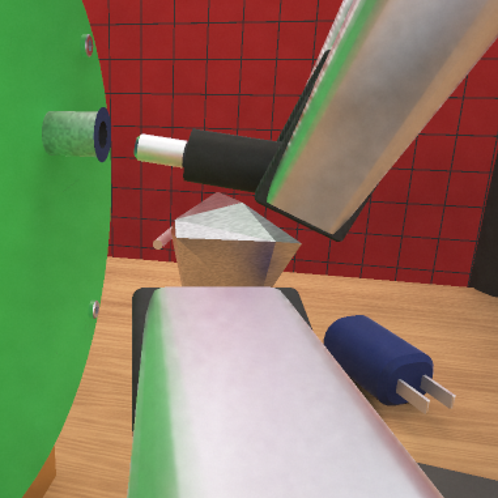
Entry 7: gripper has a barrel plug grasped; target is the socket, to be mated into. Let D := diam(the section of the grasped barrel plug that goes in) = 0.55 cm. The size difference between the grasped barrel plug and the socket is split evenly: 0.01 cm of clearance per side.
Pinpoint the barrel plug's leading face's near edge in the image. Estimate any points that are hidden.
(134, 146)

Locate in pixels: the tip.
(136, 146)

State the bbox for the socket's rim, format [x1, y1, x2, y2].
[98, 121, 107, 148]

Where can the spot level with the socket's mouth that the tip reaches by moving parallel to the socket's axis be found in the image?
(98, 145)

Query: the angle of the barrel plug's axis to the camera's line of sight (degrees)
77°

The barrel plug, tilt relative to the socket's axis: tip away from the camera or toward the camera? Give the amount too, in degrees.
toward, 3°

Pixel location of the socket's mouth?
(102, 134)

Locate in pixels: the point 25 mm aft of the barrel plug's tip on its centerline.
(258, 166)

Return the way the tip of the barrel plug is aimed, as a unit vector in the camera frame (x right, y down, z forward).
[-0.96, -0.19, 0.19]

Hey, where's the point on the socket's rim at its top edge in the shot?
(103, 121)

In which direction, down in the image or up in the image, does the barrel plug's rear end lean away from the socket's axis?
down

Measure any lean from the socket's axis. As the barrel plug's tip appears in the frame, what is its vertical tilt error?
Tip tilted up

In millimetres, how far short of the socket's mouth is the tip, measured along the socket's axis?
8.3 mm

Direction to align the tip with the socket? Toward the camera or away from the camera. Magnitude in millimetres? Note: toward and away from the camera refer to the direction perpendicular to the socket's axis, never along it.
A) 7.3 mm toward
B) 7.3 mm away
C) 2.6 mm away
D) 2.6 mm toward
C

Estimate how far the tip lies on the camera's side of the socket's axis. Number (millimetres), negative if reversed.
2.6

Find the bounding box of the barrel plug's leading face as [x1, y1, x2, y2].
[134, 137, 139, 155]

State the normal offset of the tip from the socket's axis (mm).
3.4 mm
